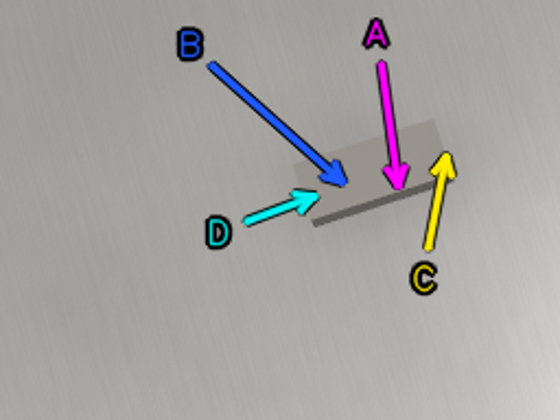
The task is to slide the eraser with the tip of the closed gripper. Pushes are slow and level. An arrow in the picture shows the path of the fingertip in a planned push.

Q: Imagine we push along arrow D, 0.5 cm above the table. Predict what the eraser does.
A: It slides along with almost no turn.

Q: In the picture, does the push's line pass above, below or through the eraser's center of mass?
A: Through it

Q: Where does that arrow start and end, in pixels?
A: From (247, 221) to (314, 196)
